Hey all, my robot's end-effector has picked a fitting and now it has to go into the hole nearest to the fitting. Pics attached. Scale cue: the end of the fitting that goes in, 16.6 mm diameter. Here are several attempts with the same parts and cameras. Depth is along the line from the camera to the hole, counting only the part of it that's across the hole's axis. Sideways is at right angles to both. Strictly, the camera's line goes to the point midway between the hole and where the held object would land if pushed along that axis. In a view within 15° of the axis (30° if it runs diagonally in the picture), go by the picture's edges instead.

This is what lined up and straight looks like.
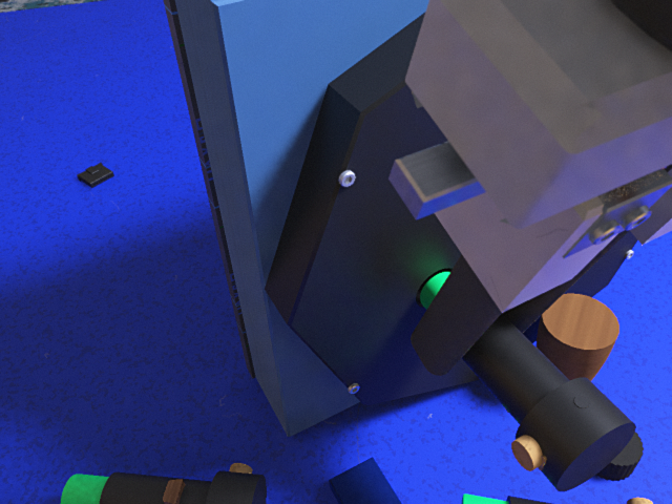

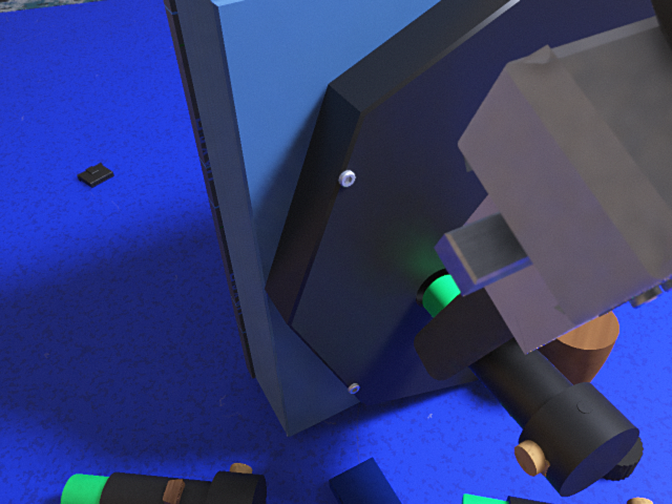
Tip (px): [439, 291]
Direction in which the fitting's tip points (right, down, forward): [-0.47, -0.58, 0.67]

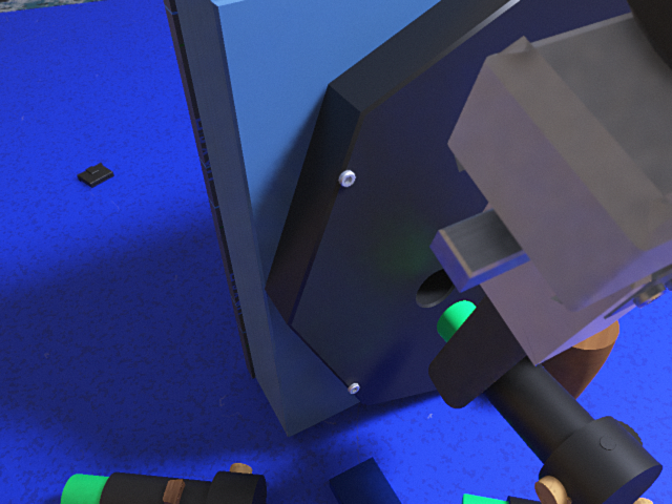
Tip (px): [454, 317]
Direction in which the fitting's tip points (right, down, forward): [-0.47, -0.58, 0.66]

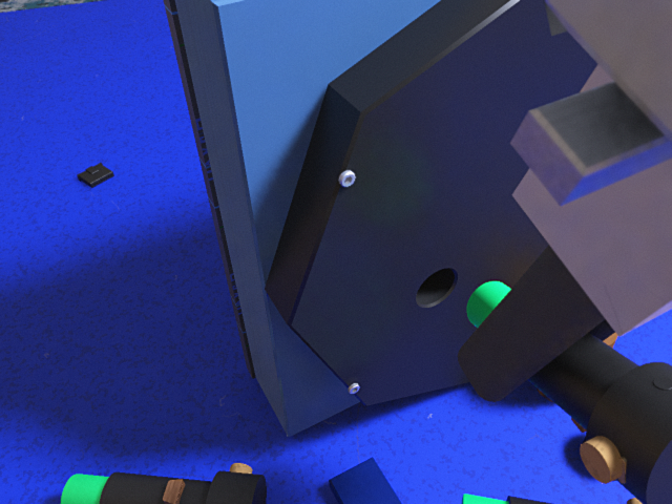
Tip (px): [487, 303]
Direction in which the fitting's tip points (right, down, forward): [-0.37, -0.36, 0.86]
